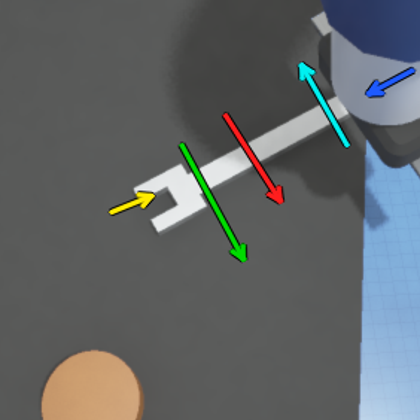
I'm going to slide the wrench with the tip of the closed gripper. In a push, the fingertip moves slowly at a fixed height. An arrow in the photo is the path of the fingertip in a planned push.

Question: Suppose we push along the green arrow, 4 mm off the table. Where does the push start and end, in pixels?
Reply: From (181, 145) to (243, 259)

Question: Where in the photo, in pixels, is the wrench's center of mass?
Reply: (255, 154)

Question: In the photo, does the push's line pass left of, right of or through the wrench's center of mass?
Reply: Left of it

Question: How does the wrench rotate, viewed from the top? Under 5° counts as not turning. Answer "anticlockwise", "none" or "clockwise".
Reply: anticlockwise
